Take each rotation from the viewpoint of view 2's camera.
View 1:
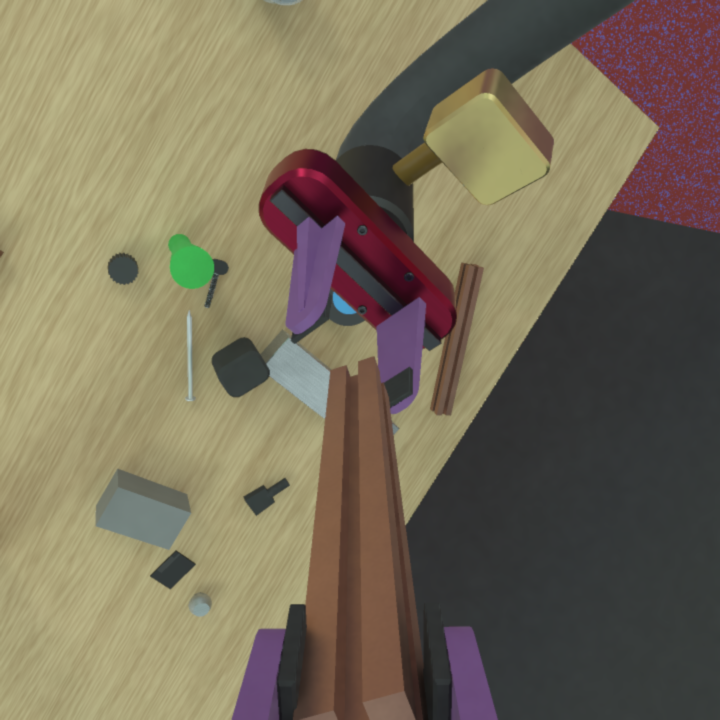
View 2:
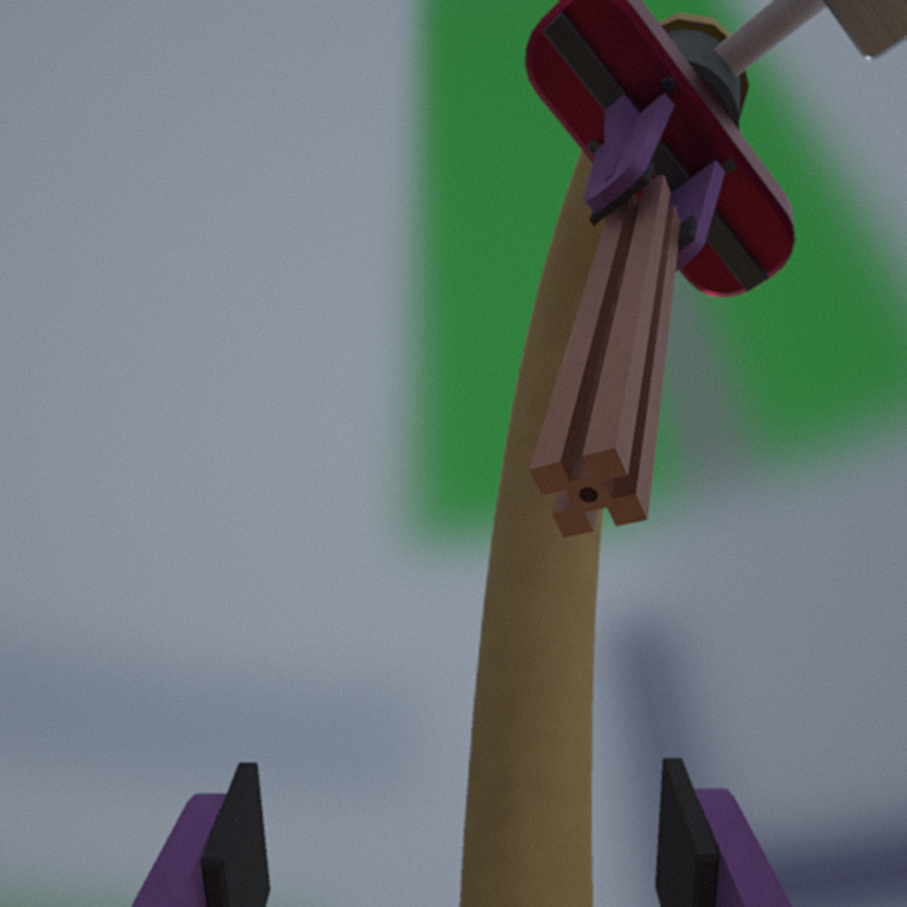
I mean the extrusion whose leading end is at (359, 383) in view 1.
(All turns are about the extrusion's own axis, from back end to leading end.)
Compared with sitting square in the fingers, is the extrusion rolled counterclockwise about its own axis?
no

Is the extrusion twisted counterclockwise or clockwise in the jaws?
clockwise
